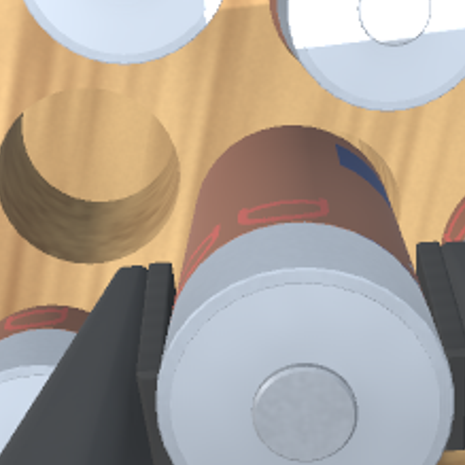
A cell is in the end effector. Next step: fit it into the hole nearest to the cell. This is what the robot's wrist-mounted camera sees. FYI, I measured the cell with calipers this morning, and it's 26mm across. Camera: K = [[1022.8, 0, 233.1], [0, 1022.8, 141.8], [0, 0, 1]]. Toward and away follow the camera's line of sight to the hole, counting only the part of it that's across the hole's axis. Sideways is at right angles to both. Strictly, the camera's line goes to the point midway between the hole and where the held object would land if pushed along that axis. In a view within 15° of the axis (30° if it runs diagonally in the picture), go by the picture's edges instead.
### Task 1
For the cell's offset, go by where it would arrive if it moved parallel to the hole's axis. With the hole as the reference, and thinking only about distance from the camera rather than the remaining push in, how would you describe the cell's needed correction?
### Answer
Further from the camera
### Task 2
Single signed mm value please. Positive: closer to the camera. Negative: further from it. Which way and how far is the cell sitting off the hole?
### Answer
5.7
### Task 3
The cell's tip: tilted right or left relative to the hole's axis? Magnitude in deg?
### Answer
6 degrees right
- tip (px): x=292, y=218
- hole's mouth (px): x=312, y=214
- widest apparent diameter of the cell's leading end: 194 px
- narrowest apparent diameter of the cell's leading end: 182 px
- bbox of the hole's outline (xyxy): [223, 127, 400, 297]
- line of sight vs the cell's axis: 19 degrees
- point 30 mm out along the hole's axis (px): x=350, y=292
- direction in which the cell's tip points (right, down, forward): [0.03, -0.26, 0.97]
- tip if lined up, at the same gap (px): x=327, y=245
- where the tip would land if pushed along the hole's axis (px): x=280, y=189
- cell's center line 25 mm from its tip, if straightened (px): x=321, y=290
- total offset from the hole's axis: 6.3 mm
